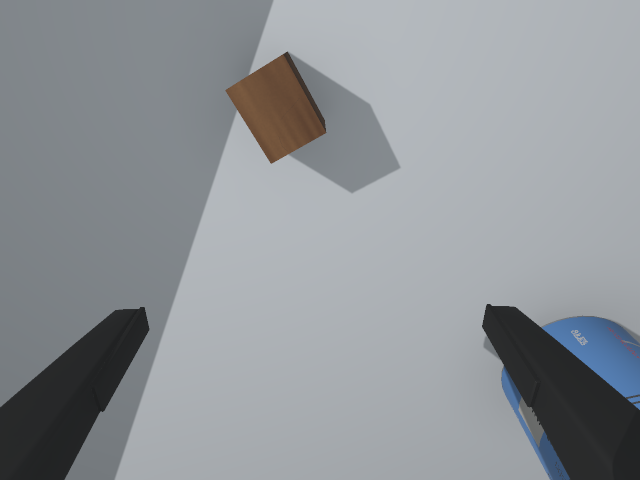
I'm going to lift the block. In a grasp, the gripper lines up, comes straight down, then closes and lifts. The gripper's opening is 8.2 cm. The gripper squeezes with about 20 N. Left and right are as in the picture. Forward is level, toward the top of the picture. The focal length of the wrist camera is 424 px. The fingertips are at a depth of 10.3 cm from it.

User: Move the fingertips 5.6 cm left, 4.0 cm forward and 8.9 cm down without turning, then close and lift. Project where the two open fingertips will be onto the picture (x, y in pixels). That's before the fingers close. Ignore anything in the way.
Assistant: (66, 97) and (277, 96)

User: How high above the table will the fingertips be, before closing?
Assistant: 1.4 cm

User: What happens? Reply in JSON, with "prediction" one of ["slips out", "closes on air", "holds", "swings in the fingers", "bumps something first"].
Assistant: {"prediction": "bumps something first"}
